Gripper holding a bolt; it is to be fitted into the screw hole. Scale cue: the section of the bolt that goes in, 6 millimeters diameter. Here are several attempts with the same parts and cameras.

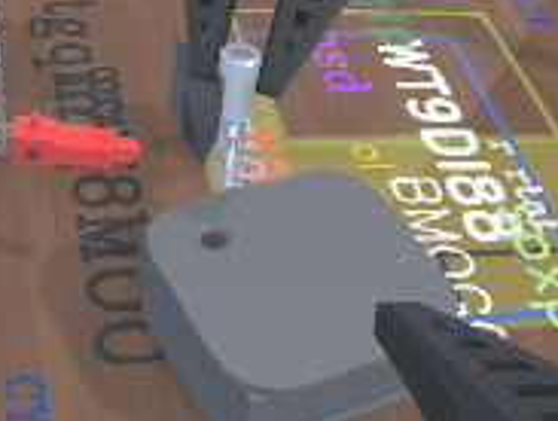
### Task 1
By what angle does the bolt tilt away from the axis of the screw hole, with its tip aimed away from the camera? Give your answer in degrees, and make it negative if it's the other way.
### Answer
-2
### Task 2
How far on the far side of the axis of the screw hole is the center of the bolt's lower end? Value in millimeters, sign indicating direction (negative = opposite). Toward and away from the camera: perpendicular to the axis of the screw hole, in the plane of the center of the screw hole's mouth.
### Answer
1.2
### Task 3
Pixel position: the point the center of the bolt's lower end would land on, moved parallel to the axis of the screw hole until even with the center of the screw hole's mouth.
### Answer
(217, 233)

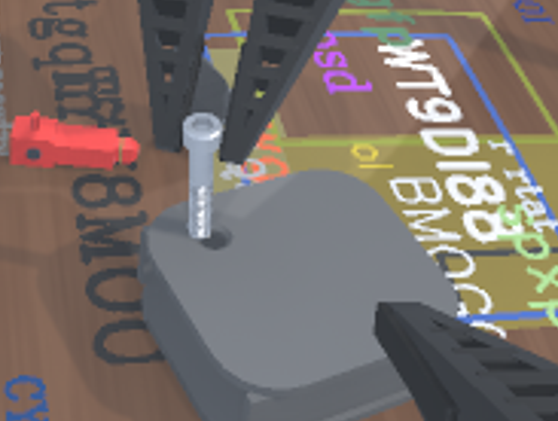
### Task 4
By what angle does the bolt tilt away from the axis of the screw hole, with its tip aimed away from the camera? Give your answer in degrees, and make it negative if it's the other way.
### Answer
4
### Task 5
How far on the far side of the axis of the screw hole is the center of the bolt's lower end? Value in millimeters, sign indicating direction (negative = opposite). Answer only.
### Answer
0.5
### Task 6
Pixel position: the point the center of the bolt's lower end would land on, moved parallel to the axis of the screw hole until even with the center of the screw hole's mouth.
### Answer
(199, 232)

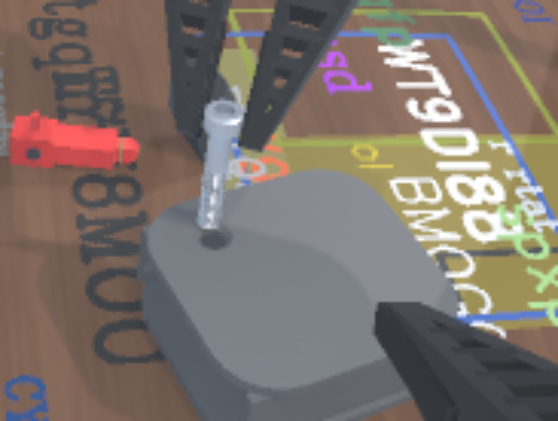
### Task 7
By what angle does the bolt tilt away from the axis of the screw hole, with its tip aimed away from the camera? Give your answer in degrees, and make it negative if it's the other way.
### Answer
0
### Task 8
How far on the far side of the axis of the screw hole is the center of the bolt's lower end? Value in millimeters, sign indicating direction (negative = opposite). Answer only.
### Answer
4.5
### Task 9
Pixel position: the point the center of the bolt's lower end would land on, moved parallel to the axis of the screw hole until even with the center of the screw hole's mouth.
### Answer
(208, 222)

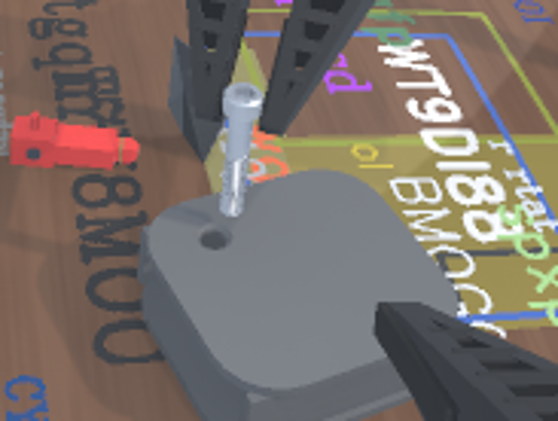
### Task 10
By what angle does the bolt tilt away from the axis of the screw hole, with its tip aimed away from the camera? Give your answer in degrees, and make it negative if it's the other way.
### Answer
-1
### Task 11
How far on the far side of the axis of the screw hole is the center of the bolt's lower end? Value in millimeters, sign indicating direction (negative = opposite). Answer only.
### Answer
4.2
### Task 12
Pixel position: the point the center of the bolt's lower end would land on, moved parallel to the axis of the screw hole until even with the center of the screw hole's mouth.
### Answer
(228, 226)

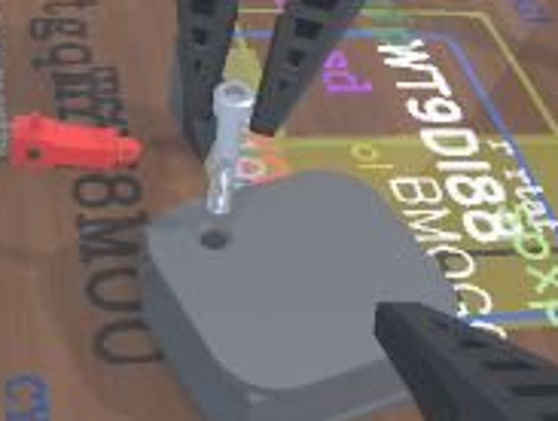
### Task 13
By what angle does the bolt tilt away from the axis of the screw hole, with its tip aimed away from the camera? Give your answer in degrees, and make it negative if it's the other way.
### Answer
2
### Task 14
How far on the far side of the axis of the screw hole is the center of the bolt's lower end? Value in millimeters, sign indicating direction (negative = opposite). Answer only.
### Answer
-0.4
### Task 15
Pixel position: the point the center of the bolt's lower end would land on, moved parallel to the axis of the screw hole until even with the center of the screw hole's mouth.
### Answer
(213, 236)

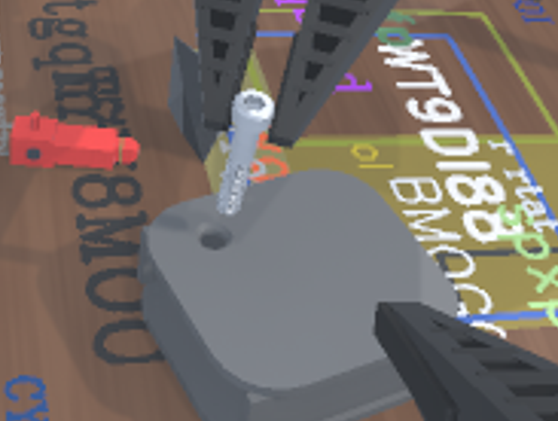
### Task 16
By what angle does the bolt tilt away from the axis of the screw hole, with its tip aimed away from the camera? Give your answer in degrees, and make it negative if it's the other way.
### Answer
7
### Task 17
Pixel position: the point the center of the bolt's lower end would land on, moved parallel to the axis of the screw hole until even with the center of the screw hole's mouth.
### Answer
(222, 236)

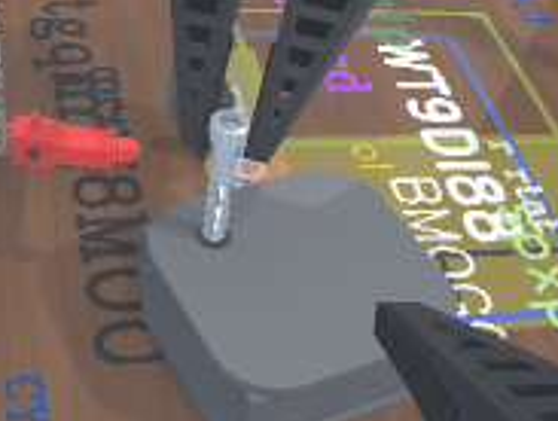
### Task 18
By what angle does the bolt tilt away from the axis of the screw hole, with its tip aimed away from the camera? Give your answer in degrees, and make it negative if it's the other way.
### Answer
0
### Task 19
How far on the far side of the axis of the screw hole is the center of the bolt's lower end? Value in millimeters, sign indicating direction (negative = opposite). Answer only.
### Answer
0.0
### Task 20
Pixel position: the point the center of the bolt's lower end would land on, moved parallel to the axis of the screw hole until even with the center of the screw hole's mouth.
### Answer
(213, 235)

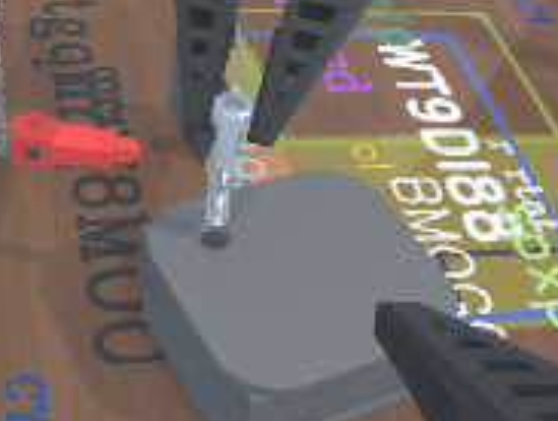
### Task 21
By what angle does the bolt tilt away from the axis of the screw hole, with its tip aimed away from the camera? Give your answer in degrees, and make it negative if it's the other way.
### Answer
0
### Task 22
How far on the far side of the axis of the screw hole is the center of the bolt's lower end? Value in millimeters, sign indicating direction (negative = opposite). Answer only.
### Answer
0.0
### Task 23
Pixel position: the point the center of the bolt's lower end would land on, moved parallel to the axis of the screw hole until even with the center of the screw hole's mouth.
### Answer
(213, 235)
